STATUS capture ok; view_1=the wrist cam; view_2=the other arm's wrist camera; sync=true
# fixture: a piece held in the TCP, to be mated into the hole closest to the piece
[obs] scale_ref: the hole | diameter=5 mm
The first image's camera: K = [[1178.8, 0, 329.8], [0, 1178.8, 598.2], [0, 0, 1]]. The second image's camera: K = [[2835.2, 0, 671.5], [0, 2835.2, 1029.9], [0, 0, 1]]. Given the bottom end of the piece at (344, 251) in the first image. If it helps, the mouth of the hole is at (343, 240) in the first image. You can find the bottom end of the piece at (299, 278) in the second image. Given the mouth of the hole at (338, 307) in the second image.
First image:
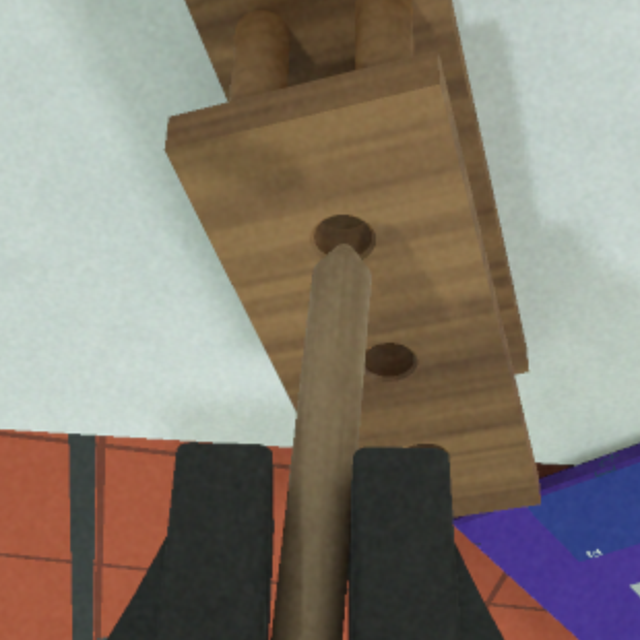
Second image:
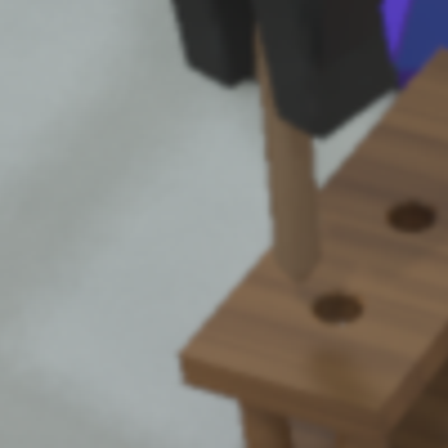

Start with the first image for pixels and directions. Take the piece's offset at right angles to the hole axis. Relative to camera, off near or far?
Near
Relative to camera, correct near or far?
Far
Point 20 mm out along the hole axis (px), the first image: (341, 425)
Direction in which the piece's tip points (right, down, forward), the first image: [0.08, -0.87, 0.49]
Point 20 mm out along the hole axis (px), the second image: (318, 135)
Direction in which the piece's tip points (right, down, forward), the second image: [-0.05, 0.58, 0.81]
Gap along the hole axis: 6.0 mm
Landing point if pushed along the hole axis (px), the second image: (305, 328)
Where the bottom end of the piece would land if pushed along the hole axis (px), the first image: (344, 198)
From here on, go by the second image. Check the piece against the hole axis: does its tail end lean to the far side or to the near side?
Near side
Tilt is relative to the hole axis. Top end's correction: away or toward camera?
away
